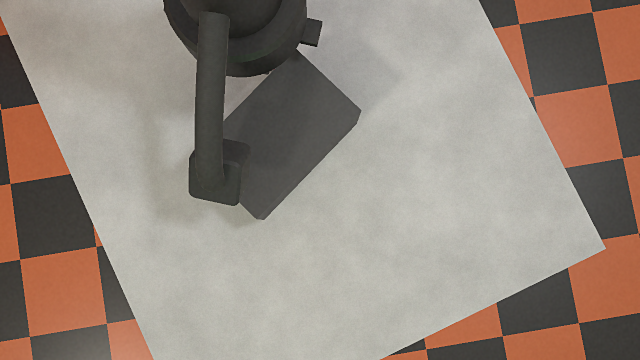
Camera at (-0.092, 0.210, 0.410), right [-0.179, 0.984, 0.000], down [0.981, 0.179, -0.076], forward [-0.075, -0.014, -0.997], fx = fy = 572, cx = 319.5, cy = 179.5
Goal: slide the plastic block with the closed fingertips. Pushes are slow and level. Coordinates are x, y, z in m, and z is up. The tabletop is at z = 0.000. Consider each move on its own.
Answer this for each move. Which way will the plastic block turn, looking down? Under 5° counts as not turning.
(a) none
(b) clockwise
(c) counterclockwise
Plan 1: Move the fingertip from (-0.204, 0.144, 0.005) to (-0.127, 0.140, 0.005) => c
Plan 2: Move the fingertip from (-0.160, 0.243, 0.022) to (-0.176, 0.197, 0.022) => c
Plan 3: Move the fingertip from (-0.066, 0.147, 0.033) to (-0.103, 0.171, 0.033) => c
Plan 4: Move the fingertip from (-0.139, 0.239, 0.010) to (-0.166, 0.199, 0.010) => c
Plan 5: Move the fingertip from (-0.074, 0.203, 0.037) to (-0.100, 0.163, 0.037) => b
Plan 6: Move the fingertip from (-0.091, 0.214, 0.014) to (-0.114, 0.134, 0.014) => b
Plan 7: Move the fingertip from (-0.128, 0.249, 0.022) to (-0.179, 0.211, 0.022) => c
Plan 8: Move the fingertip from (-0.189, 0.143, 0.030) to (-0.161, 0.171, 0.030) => b
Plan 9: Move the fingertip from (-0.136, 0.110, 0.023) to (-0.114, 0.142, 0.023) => c
